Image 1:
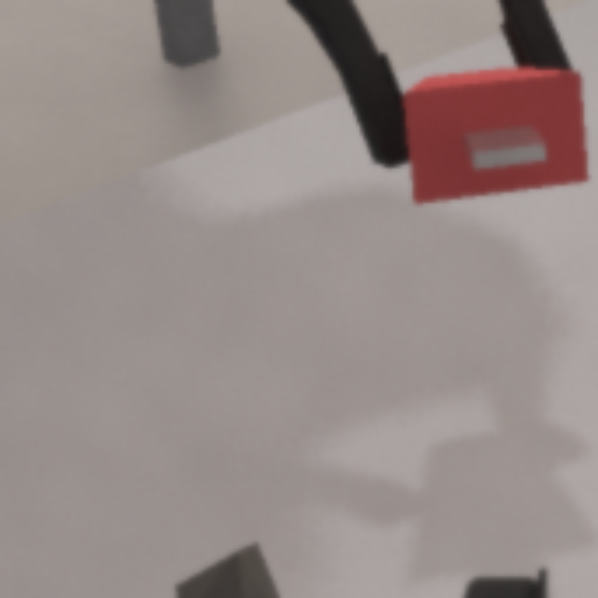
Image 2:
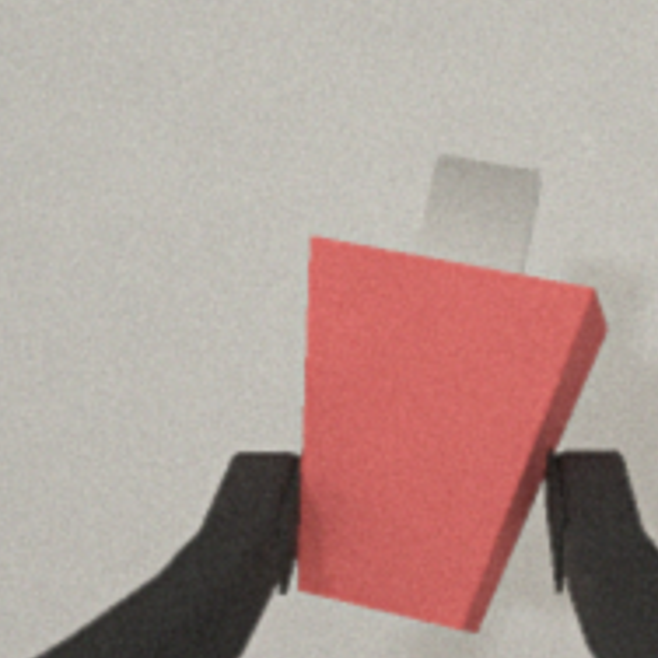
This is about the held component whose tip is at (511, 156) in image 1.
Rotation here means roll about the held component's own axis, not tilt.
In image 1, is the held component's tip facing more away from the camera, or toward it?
toward

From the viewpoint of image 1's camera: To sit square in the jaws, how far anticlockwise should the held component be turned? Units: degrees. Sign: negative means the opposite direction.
+9
